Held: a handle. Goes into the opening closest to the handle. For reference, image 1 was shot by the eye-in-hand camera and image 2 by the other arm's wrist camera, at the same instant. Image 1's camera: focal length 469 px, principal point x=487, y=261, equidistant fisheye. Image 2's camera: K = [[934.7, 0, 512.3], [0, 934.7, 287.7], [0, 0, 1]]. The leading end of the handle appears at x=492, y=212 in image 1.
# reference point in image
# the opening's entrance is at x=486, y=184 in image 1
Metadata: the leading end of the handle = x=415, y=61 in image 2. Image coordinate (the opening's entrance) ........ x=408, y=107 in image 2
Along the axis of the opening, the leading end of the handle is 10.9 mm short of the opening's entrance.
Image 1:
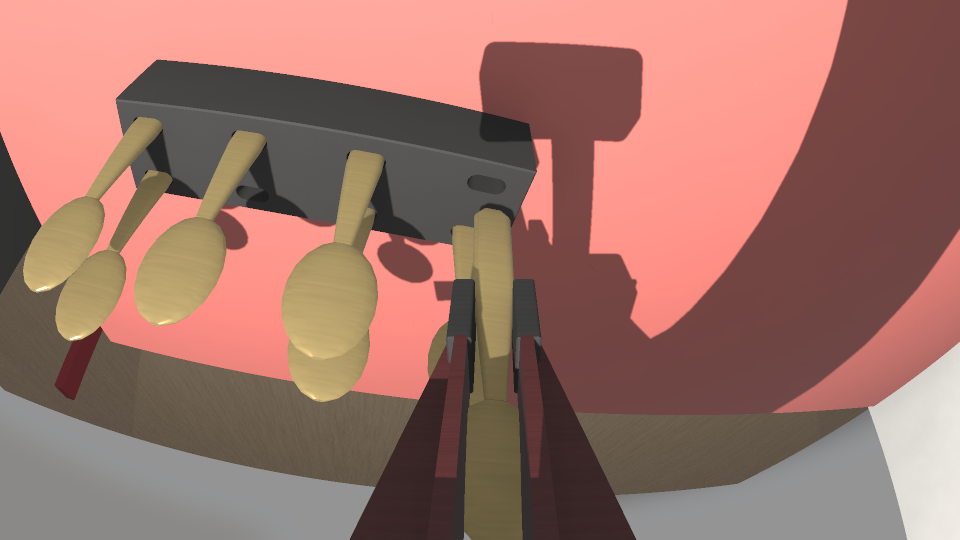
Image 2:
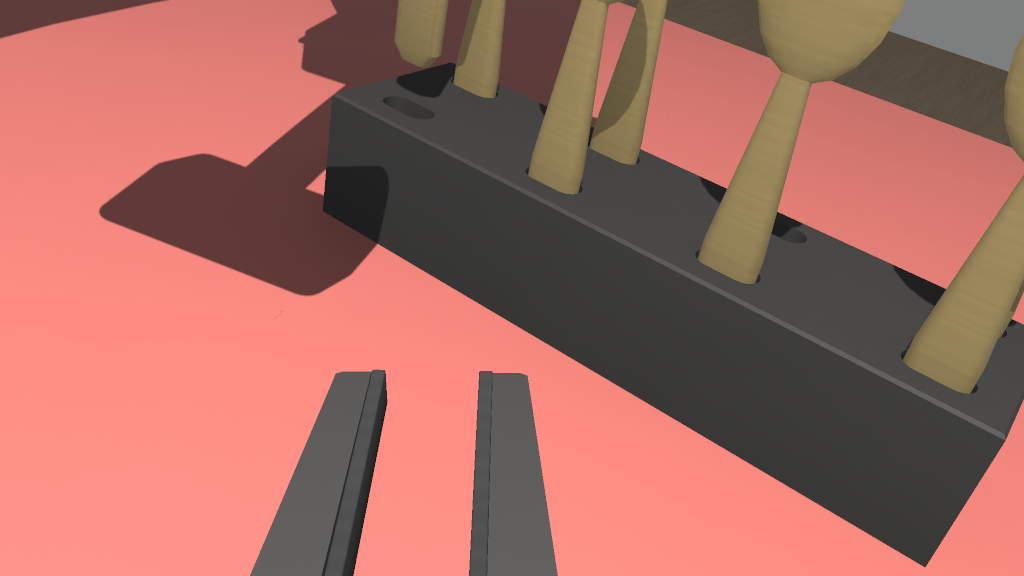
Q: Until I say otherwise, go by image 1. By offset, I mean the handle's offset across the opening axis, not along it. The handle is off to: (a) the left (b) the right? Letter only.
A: b
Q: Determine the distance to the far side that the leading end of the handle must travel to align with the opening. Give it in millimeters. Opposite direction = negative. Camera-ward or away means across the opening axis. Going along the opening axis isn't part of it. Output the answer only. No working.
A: -5
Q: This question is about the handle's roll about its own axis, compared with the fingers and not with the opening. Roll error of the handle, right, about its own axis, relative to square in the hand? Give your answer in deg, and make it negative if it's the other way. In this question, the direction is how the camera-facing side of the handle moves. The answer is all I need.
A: 14
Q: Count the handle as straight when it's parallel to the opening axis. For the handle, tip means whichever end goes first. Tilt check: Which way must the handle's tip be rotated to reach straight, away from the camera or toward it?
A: The tip must be rotated 3° toward the camera.
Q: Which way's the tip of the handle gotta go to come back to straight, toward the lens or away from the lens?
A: Toward
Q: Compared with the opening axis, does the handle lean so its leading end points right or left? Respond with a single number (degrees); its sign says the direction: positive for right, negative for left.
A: 1
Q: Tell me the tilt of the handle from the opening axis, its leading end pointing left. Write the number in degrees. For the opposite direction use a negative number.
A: -1
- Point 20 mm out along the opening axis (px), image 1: x=487, y=219
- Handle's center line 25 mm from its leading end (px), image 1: x=493, y=259
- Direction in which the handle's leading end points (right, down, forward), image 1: [-0.01, -0.72, 0.69]
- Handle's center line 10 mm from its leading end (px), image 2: x=420, y=25
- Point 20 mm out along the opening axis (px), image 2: x=418, y=35
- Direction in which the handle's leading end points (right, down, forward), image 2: [-0.18, 0.80, 0.58]
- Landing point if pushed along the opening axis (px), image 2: x=410, y=99
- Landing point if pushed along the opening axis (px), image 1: x=491, y=194
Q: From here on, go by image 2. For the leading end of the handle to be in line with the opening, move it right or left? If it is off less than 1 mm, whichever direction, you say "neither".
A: neither
